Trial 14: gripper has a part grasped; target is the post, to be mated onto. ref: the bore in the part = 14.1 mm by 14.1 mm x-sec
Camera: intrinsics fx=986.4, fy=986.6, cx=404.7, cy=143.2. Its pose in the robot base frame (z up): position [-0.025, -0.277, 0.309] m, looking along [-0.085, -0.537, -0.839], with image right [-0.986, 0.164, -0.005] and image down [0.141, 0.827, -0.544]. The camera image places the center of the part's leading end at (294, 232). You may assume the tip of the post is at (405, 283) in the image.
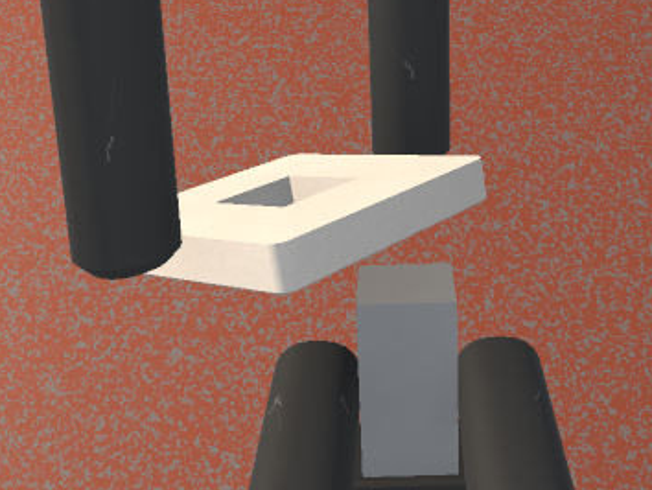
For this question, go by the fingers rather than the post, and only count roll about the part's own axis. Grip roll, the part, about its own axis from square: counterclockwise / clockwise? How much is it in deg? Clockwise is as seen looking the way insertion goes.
0 degrees
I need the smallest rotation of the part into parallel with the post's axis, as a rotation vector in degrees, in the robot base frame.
[-6, -5, -5]
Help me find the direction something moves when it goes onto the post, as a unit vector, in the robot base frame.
[0.09, 0.66, -0.75]
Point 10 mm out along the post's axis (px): (404, 215)
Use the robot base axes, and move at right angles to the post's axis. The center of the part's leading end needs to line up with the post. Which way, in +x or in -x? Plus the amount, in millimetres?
-x, 15.0 mm
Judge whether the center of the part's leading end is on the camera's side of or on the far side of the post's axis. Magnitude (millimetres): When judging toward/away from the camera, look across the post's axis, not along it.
Far side, 1.3 mm
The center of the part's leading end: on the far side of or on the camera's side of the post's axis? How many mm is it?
Far side, 1.3 mm
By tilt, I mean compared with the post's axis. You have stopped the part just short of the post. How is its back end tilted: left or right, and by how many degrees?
Left, 7°
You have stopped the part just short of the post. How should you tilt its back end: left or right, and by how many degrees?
Right, 7°
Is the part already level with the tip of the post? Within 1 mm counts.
No
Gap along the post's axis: 7.8 mm
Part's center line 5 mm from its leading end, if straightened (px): (292, 198)
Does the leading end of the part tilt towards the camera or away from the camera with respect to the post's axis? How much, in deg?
Towards, 6 degrees
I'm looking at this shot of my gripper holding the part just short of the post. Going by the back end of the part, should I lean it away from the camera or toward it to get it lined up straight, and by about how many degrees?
Toward the camera, 6°
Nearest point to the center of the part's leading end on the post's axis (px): (404, 230)
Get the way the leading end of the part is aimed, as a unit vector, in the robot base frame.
[-0.03, 0.73, -0.68]
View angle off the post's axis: 66 degrees
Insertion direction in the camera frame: [0.02, 0.96, 0.27]
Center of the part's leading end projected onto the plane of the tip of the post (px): (297, 284)
